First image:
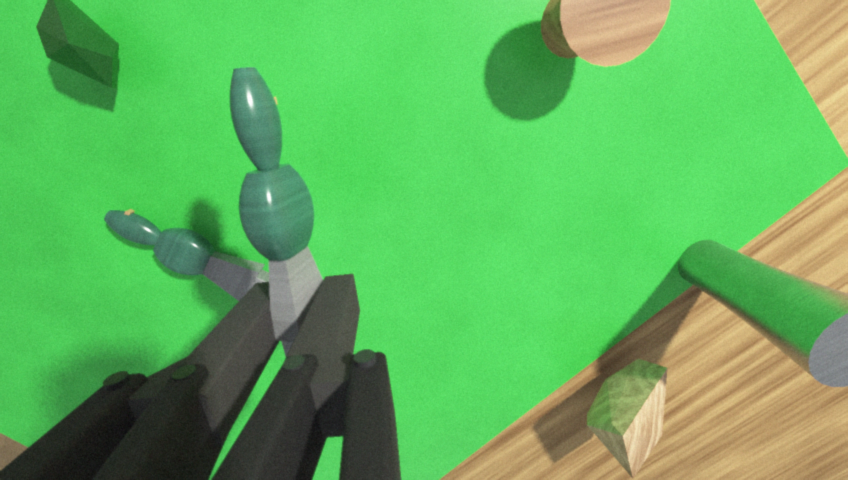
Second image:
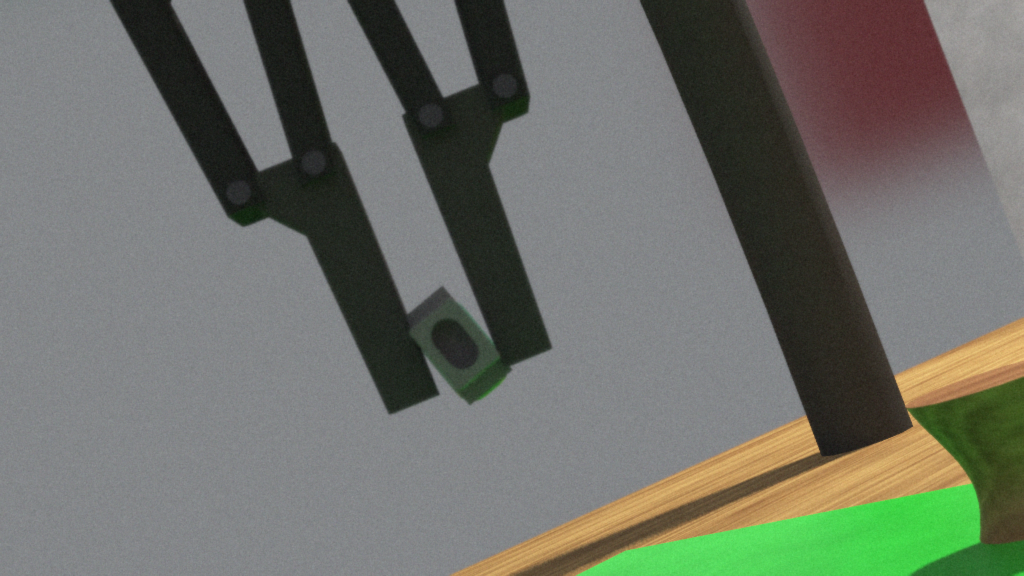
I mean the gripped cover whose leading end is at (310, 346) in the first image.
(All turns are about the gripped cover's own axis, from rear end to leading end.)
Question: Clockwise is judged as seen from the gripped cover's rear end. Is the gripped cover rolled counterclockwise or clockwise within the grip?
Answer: clockwise
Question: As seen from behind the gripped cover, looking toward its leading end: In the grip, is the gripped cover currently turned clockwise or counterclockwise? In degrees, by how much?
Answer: clockwise, 18°
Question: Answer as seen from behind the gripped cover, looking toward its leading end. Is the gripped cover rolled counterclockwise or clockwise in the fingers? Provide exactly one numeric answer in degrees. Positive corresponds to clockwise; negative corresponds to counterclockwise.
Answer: 18
